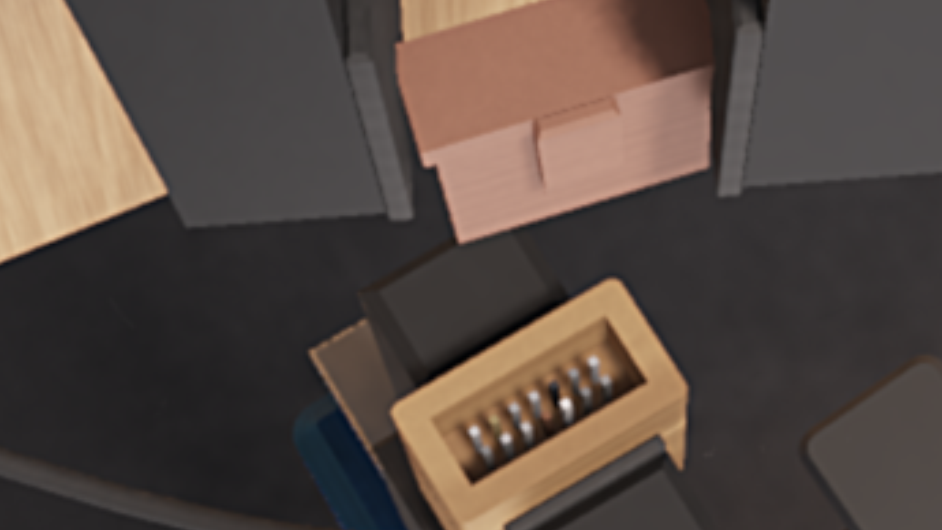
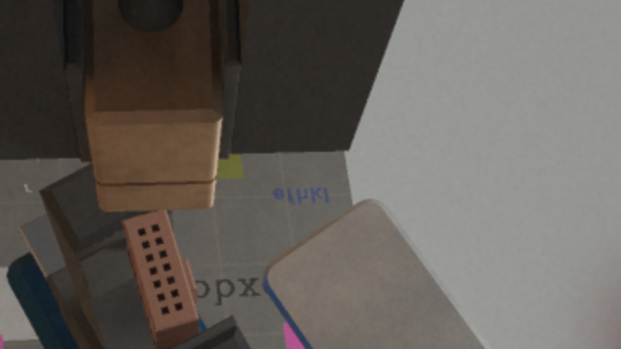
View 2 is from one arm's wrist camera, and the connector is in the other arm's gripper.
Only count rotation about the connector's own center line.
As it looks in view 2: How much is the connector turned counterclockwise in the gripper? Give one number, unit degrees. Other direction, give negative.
-12.9
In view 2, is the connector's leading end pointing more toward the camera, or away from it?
Toward
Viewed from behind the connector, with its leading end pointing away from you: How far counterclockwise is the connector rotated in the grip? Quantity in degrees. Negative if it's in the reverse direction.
12.9
